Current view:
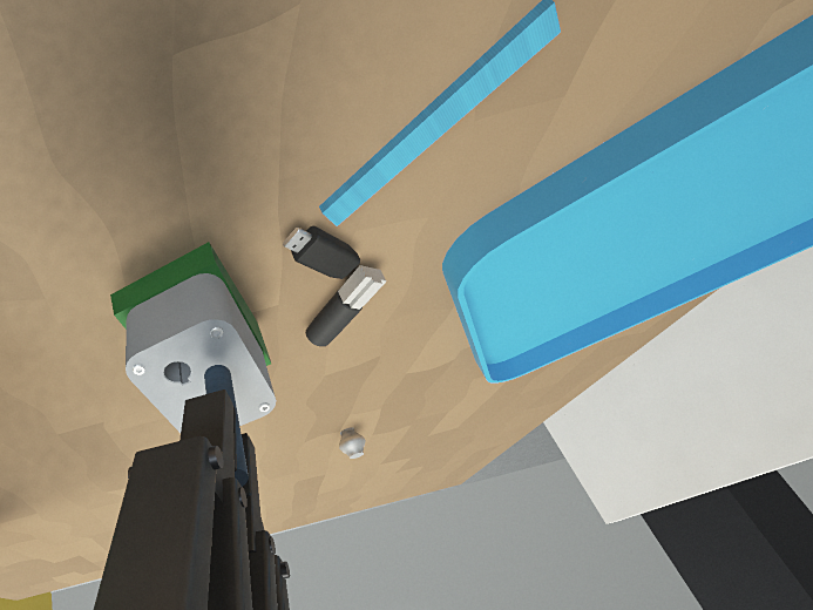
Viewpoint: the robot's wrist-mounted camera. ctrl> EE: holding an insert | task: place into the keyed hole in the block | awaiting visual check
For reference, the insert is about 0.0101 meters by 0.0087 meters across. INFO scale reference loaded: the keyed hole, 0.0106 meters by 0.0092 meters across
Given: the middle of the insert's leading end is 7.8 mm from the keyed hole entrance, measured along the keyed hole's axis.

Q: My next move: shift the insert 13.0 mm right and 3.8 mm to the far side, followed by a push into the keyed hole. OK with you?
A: No. That move goes the wrong way. Swing the insert's back end 4 degrees to the far side, pivoting on its tip. Twist it 6 degrees counterclockwise, as seen from its back end. Shift the insert 13.0 mm left and 3.8 mm to the far side. Then slide it straight in.
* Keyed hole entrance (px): (177, 372)
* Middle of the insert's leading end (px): (217, 375)
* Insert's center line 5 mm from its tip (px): (218, 385)
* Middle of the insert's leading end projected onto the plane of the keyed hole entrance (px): (214, 359)
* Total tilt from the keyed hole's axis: 4 degrees
